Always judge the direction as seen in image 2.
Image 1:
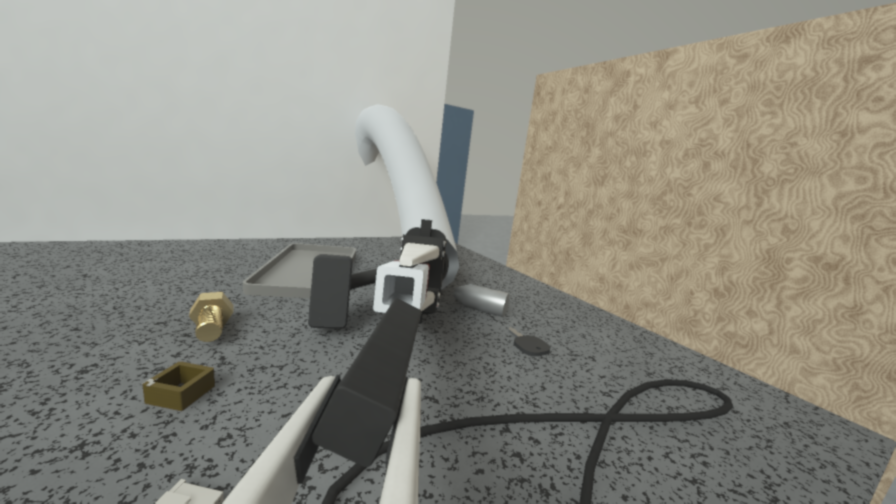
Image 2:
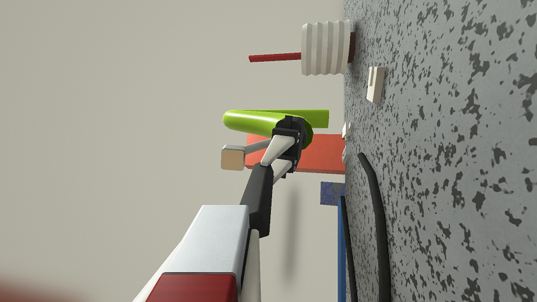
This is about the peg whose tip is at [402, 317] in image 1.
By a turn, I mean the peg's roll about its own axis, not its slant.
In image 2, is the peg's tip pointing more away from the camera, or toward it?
Toward
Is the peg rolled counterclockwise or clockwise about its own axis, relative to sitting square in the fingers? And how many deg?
Counterclockwise, 25.8 deg
